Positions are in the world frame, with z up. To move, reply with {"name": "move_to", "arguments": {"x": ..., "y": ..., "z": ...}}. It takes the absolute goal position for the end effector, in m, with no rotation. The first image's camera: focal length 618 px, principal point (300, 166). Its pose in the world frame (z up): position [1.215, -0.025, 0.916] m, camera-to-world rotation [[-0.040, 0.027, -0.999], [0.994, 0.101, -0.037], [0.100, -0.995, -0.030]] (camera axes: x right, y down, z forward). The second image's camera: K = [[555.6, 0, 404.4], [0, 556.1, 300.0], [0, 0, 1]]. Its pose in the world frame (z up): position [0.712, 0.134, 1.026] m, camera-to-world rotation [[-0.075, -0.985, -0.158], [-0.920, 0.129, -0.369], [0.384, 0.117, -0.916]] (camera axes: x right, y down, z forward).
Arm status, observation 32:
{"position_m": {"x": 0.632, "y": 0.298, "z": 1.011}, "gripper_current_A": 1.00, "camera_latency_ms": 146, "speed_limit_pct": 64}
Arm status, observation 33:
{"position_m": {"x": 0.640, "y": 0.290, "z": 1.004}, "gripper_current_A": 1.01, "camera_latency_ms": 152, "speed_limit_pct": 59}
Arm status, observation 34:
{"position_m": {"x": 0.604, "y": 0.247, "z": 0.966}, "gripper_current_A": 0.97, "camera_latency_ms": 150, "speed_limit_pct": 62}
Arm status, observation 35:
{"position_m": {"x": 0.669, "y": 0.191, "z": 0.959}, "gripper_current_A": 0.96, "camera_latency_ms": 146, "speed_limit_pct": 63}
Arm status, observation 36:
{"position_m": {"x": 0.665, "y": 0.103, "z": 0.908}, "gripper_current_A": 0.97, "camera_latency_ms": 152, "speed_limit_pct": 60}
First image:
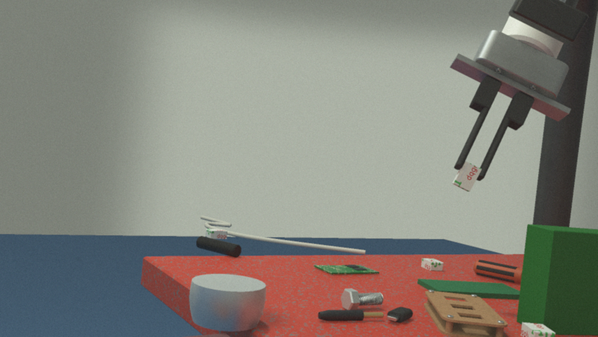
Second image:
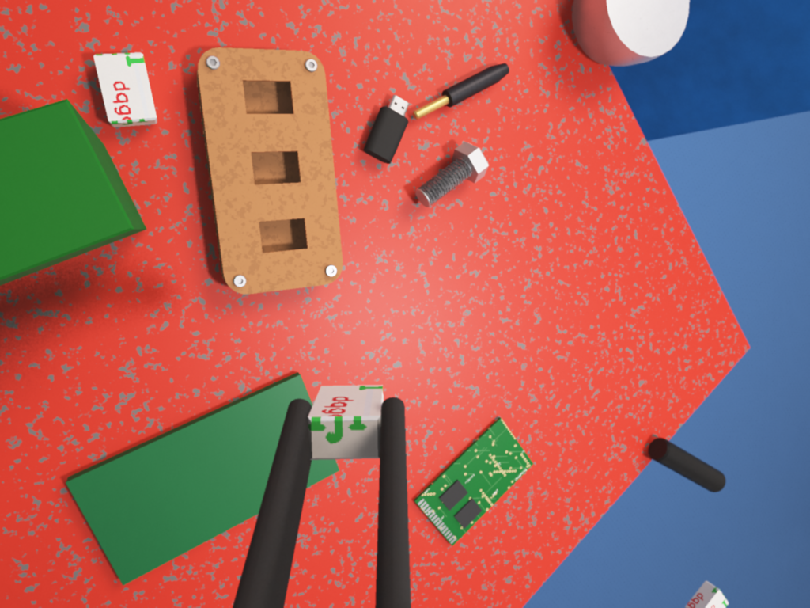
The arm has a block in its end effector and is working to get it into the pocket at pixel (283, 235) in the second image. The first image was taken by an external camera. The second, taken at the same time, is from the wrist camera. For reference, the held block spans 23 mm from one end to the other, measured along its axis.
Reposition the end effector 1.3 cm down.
{"name": "move_to", "arguments": {"x": 0.665, "y": 0.103, "z": 0.895}}
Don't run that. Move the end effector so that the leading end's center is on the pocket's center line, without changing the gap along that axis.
{"name": "move_to", "arguments": {"x": 0.706, "y": 0.100, "z": 0.908}}
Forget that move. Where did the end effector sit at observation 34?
{"x": 0.604, "y": 0.247, "z": 0.966}
